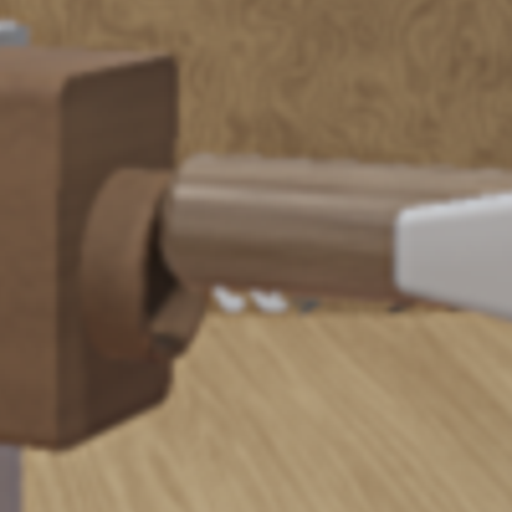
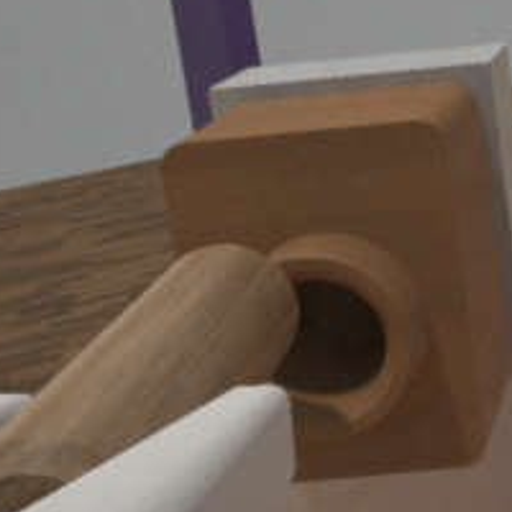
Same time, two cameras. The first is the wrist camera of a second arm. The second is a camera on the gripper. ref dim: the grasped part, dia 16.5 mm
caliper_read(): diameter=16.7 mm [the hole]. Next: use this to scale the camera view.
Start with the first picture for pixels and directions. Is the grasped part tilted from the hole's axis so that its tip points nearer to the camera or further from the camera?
Nearer

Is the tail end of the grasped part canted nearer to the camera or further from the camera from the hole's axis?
Further

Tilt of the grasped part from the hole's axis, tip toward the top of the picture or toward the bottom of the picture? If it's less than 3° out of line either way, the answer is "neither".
neither

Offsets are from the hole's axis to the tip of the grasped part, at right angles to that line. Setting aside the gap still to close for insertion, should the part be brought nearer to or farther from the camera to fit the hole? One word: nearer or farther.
farther
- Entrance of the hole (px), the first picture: (178, 269)
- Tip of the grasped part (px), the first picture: (178, 219)
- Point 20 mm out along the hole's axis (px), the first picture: (327, 283)
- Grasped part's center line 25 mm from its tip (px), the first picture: (377, 232)
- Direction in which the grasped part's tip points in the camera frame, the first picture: [-0.91, -0.05, 0.41]
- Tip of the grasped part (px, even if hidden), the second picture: (232, 305)
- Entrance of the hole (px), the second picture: (314, 349)
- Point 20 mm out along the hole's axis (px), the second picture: (257, 427)
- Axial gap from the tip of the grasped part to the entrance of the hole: 3.2 mm
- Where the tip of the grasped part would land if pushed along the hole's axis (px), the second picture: (242, 295)
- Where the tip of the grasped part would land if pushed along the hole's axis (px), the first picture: (153, 217)
